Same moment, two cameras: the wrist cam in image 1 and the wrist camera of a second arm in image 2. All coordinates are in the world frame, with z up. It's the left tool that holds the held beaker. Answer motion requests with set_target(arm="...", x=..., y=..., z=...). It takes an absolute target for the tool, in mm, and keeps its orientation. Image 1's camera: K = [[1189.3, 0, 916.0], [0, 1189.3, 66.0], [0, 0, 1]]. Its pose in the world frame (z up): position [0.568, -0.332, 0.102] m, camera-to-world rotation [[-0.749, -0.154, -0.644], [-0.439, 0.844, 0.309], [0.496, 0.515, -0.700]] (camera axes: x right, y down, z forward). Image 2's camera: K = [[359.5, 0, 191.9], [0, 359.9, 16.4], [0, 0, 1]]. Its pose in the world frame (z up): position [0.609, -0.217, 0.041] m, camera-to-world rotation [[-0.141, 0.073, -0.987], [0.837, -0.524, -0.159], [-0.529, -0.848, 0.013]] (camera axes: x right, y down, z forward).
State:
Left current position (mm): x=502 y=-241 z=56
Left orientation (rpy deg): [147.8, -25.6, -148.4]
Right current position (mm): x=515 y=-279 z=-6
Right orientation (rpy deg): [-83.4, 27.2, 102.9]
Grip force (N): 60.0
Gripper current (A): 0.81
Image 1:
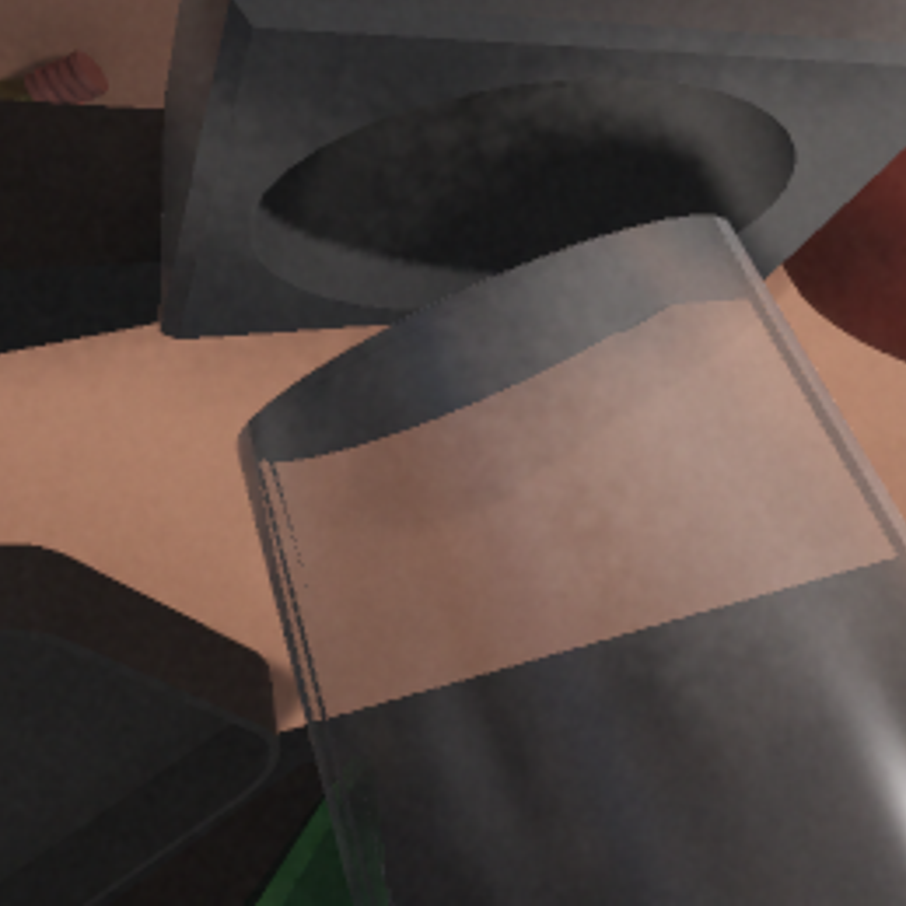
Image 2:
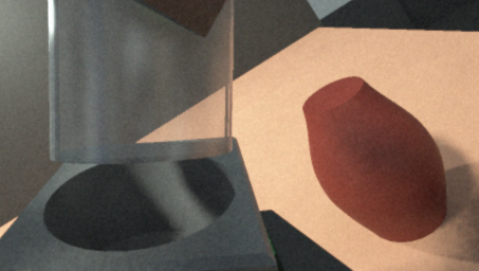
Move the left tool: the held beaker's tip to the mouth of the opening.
set_target(arm="left", x=498, y=-249, z=47)

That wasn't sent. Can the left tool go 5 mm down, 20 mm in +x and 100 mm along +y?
set_target(arm="left", x=522, y=-141, z=51)
